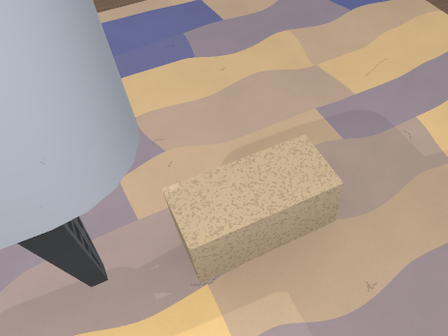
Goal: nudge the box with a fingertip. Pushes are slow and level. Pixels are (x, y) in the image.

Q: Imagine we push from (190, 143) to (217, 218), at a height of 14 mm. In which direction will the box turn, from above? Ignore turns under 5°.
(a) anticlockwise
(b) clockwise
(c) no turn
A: a
